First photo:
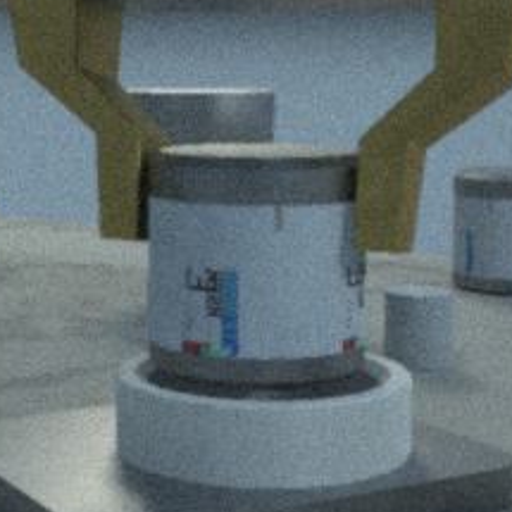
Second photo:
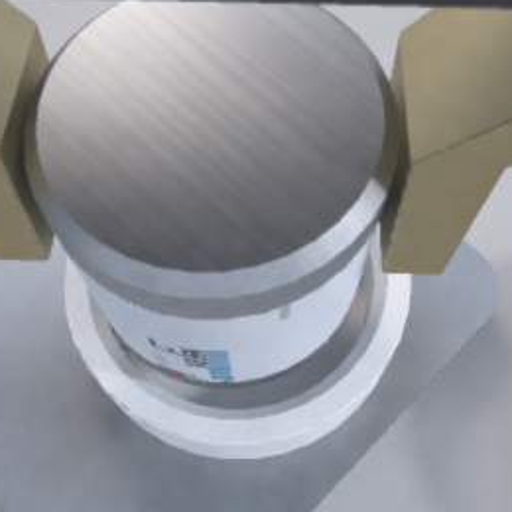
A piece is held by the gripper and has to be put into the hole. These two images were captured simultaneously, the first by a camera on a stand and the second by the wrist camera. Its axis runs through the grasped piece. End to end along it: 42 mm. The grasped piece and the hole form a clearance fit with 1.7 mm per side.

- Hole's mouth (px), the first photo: (262, 370)
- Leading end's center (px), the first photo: (255, 368)
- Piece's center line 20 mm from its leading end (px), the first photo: (256, 266)
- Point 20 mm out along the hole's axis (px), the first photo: (263, 268)
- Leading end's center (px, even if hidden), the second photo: (228, 266)
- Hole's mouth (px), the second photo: (237, 270)
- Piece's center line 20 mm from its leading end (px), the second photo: (221, 209)
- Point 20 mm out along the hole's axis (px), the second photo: (231, 213)
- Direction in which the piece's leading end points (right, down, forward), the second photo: [0.01, 0.37, 0.93]
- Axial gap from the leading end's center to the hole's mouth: 0 mm
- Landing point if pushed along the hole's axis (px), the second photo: (228, 267)
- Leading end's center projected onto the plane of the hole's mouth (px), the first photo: (255, 369)
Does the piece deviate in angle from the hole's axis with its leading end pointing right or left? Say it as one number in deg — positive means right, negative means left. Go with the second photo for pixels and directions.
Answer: 0
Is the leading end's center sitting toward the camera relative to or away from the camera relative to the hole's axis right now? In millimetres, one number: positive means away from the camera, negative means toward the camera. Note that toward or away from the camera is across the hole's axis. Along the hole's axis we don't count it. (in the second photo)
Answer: +1
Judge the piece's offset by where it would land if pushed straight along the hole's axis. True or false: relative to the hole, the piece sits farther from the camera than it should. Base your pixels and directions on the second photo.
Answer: True
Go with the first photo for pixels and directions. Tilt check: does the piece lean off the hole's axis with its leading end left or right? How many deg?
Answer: 0 degrees
